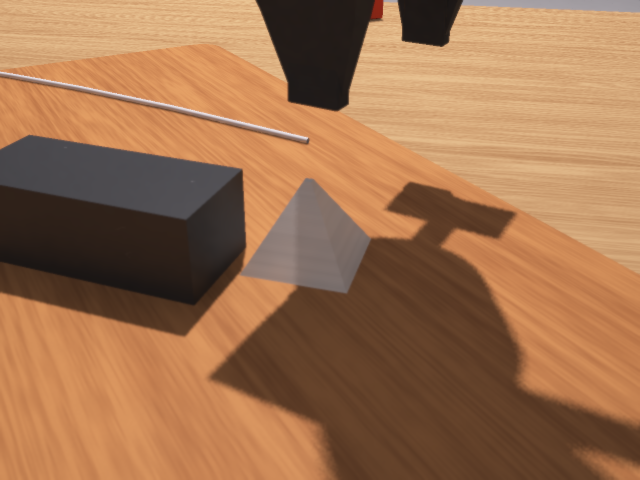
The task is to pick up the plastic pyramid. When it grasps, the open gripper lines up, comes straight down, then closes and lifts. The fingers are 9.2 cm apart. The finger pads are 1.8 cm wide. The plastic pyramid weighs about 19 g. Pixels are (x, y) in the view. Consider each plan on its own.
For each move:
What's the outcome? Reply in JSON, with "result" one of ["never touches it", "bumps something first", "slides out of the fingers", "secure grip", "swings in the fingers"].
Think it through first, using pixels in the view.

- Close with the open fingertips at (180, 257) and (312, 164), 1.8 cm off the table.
Way in: a finger hits the block at (152, 208).
Answer: {"result": "bumps something first"}

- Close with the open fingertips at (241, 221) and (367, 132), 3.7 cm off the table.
Way in: clear.
Between the pads: nothing. They close 0.4 cm short of it.
Answer: {"result": "never touches it"}
